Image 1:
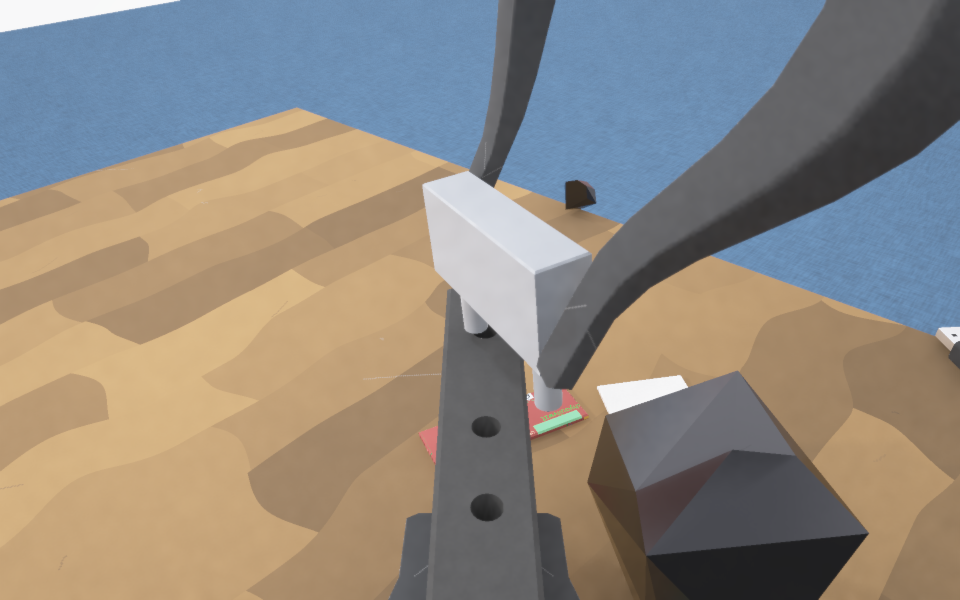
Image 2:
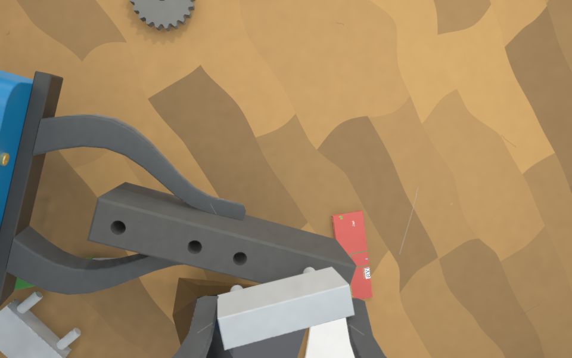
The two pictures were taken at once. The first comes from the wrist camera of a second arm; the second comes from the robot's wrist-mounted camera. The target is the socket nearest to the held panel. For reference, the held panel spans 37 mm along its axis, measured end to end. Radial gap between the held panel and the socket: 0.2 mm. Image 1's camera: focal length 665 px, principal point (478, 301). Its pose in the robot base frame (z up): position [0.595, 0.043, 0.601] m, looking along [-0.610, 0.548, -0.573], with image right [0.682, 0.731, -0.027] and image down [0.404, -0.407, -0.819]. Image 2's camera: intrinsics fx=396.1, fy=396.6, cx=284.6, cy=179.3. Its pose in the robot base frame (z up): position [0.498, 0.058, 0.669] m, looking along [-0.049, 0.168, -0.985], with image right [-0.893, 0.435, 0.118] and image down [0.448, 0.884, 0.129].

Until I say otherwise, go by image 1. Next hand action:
Swing the held panel's rear end 5° right, pivoting on its leading end. Roll it 28° clockwise, as seen from its rear end. Move the held panel 5 mm left and 1 mm closer to the camera. Then push it straight in.
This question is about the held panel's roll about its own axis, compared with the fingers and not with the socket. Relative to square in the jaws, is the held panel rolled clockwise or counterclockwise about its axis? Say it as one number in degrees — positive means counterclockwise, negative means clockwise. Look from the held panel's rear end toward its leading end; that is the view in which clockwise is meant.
12
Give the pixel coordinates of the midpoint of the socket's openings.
(485, 374)
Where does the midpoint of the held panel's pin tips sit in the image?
(509, 363)
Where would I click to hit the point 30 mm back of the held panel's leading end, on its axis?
(499, 246)
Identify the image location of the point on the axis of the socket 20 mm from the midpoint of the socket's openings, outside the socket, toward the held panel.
(486, 302)
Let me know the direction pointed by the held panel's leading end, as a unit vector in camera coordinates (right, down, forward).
[0.09, 0.83, 0.54]
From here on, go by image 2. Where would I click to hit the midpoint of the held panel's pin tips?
(273, 281)
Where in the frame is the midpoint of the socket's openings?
(275, 267)
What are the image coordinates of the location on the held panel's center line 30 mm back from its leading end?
(284, 308)
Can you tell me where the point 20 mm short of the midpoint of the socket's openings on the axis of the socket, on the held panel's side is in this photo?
(279, 286)
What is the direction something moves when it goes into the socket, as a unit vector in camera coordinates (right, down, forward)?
[-0.11, -0.15, 0.98]
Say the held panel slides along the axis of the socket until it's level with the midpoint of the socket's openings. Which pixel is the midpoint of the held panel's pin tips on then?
(272, 279)
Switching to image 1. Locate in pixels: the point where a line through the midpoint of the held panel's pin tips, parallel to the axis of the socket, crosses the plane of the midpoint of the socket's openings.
(509, 373)
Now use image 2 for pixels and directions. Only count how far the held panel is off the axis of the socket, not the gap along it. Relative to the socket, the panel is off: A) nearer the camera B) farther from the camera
B
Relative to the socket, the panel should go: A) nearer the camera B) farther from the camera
A
